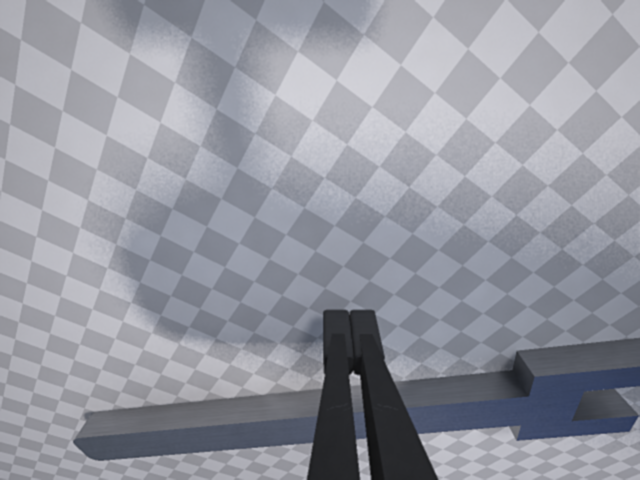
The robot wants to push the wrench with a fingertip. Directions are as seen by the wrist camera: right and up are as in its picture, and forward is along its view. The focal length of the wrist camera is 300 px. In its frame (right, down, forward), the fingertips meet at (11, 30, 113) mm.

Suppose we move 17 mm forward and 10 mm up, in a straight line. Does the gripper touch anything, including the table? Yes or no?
Yes

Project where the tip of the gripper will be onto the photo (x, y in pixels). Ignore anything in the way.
(345, 285)
